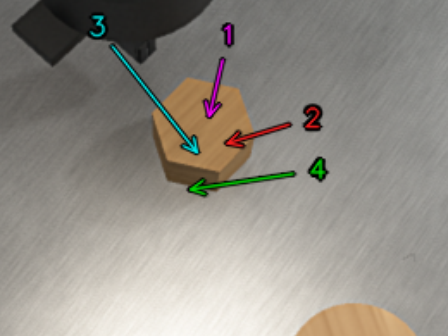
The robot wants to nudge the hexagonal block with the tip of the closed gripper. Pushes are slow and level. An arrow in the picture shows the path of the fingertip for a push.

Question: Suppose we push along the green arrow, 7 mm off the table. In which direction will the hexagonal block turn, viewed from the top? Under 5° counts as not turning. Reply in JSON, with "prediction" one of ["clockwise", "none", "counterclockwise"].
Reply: {"prediction": "clockwise"}

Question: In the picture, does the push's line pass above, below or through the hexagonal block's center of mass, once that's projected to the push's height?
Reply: Below it
